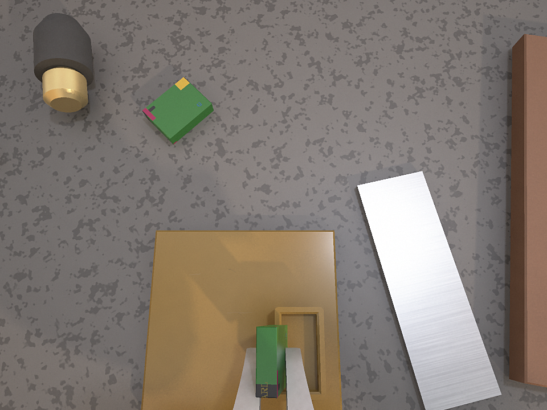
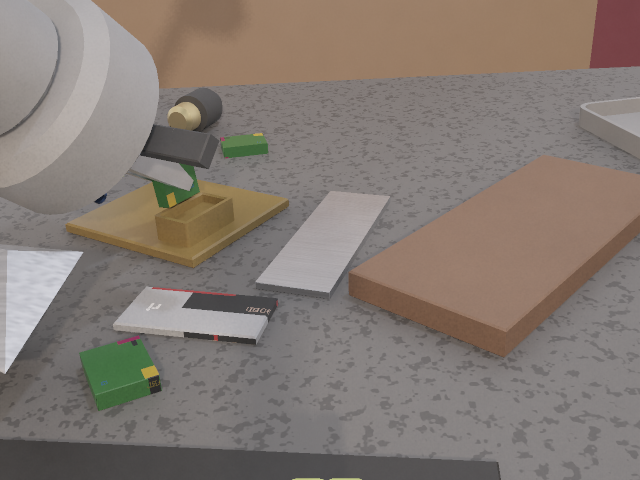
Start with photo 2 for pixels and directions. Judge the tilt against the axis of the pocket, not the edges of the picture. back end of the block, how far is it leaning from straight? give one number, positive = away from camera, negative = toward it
+7°

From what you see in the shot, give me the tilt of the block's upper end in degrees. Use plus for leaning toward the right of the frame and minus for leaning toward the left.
-7°

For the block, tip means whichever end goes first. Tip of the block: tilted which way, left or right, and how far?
7° to the right

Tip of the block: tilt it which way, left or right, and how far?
7° to the left

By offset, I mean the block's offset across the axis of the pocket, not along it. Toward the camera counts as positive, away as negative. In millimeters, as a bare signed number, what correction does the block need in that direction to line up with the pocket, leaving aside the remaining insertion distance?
4.5

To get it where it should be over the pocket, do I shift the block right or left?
right

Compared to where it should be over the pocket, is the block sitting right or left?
left

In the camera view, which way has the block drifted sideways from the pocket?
To the left
